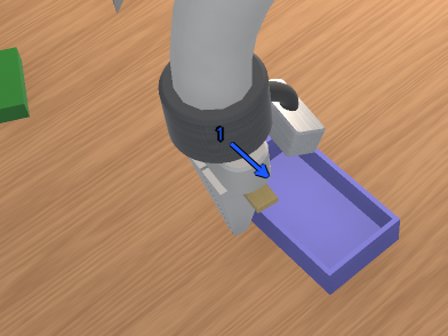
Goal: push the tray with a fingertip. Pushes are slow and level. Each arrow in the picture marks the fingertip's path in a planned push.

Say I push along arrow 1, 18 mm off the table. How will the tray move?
It slides along with almost no turn.
